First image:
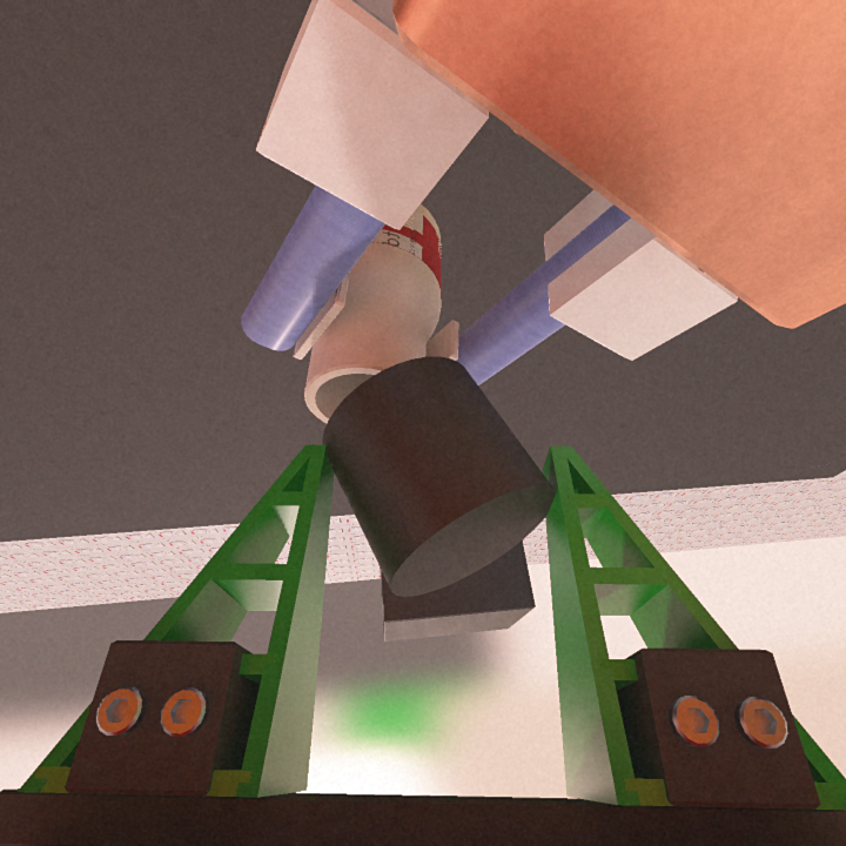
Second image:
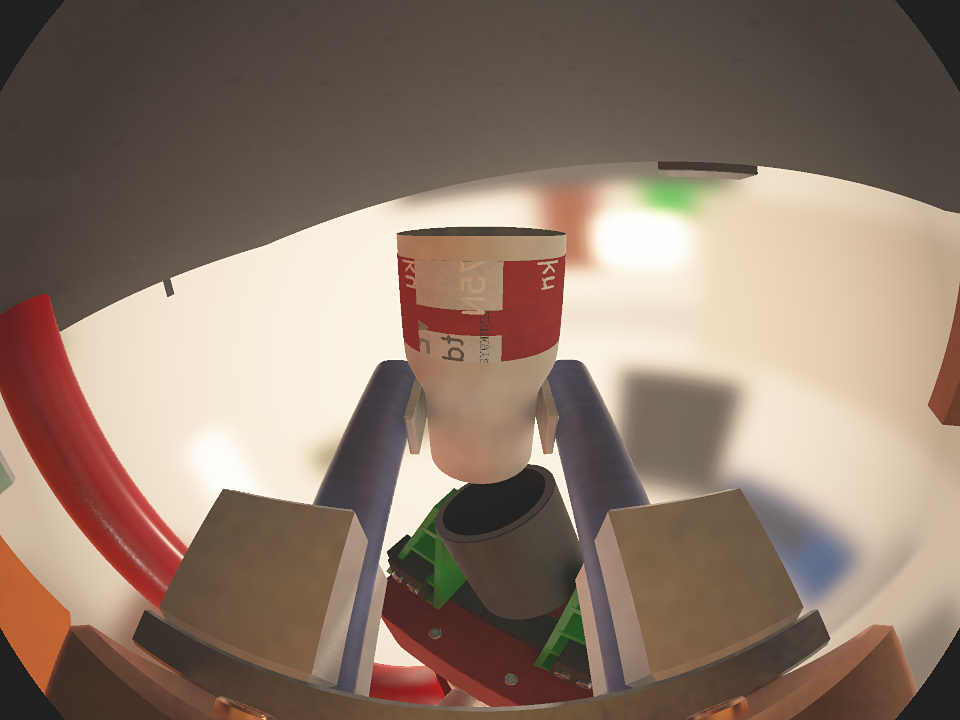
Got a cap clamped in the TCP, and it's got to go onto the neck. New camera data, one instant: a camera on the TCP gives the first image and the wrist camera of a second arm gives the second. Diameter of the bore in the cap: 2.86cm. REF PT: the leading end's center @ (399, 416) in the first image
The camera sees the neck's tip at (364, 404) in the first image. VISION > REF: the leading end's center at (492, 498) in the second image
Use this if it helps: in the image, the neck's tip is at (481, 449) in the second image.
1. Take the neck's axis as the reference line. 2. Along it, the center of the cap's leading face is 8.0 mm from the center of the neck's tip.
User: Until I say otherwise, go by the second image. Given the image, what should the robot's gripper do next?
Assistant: Swing the cap's rear end 23 deg left and 17 deg to the far side, pivoting on its leading end. Shift the cap 3.2 mm left and 10.5 mm to the far side. Then slide it straight on.
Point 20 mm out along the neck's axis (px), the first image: (356, 484)
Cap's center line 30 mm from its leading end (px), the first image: (473, 540)
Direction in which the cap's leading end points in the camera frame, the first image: [-0.46, -0.73, 0.50]
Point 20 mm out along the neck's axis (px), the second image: (481, 499)
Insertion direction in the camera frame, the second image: [0.00, -0.91, -0.42]
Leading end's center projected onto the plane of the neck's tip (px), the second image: (493, 477)
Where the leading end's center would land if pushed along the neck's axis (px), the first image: (400, 385)
